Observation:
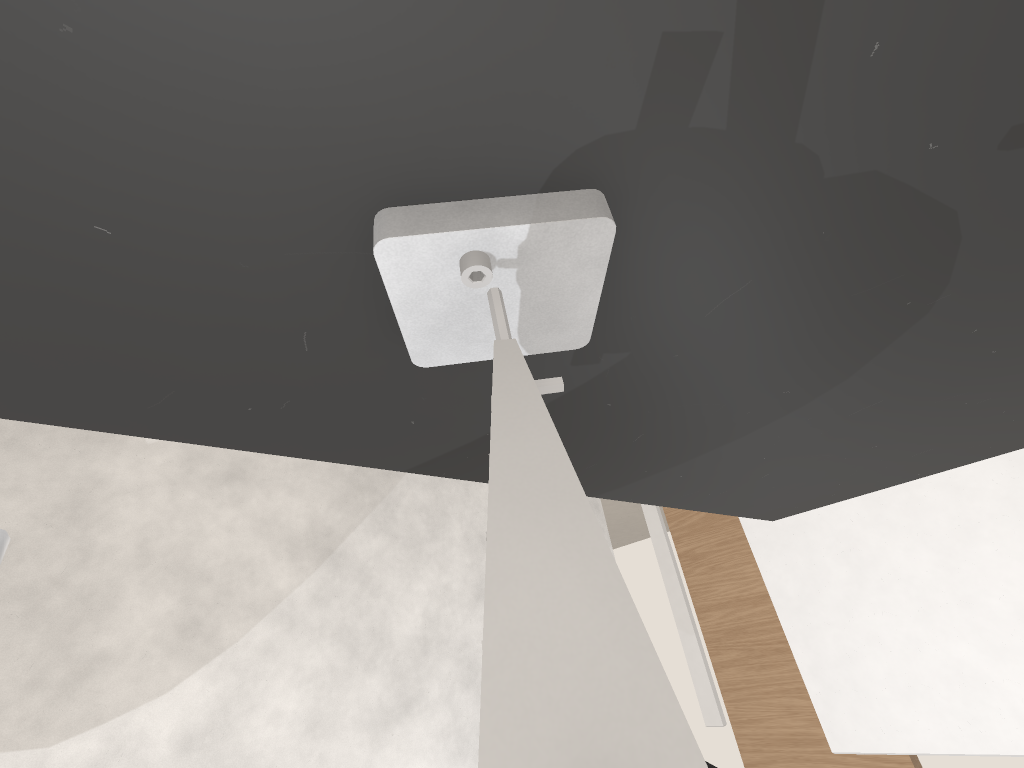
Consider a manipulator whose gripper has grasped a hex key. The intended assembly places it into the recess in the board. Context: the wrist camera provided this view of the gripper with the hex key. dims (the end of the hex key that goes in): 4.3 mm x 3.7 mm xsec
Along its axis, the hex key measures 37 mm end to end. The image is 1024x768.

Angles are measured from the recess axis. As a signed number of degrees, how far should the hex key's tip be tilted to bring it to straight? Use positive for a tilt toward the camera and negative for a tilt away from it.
+3°

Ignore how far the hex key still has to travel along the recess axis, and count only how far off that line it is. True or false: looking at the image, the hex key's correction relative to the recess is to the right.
False

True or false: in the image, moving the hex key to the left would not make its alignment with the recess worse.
True

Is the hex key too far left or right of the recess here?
right

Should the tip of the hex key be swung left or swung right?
It should be swung right.

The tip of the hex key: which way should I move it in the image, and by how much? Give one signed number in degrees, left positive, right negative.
-2°

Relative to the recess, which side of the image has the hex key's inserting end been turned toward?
Left
